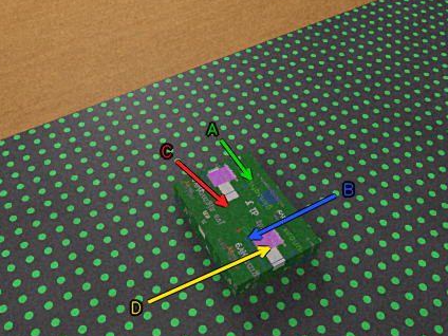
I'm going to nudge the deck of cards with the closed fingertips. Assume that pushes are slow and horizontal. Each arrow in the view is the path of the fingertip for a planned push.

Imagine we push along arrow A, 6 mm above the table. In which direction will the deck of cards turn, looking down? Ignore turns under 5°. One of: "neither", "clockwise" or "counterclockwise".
clockwise
